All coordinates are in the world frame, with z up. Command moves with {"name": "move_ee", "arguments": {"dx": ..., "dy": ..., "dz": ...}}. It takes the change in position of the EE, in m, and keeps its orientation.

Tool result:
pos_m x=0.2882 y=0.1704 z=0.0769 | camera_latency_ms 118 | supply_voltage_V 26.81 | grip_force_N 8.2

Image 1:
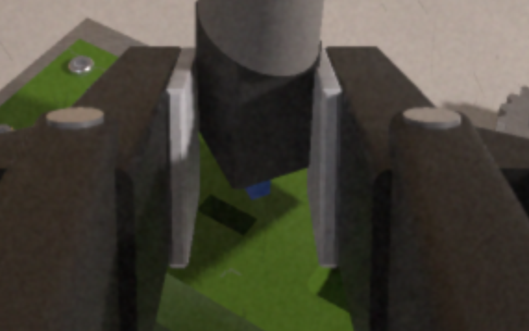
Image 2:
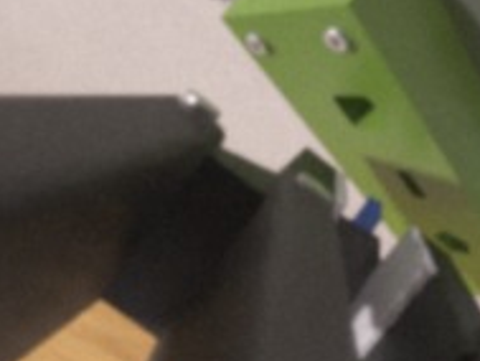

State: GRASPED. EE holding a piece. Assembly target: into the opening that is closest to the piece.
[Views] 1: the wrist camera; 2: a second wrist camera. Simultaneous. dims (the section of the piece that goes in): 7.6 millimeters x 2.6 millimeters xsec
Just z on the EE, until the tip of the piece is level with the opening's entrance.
{"name": "move_ee", "arguments": {"dx": 0.0000, "dy": 0.0000, "dz": -0.0079}}
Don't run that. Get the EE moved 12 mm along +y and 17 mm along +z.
{"name": "move_ee", "arguments": {"dx": 0.0000, "dy": 0.0120, "dz": 0.0170}}
